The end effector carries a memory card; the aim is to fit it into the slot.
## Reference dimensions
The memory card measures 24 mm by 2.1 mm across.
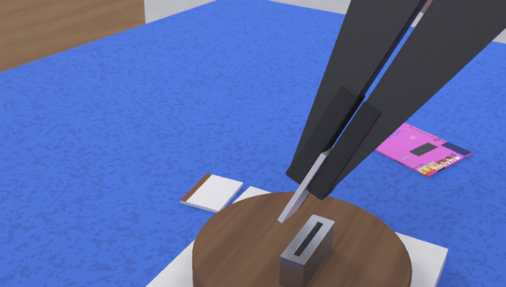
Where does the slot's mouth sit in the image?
(308, 238)
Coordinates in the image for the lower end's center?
(288, 214)
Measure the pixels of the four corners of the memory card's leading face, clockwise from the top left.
(277, 220), (295, 205), (299, 208), (281, 223)
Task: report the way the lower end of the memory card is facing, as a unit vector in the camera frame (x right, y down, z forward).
[-0.50, 0.81, 0.30]
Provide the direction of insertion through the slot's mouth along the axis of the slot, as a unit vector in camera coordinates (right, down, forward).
[-0.03, 0.88, 0.47]
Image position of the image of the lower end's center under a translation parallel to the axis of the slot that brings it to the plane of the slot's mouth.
(287, 226)
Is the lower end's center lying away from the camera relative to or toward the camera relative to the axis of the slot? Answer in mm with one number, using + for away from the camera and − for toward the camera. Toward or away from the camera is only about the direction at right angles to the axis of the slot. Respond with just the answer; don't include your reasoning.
6.2
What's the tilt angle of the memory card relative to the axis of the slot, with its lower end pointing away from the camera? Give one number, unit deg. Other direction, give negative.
-11
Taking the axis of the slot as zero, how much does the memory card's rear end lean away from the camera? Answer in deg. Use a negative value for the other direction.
11
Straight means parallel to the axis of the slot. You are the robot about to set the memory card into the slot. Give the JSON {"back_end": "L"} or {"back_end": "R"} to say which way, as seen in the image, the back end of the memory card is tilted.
{"back_end": "R"}
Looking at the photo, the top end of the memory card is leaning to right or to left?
right
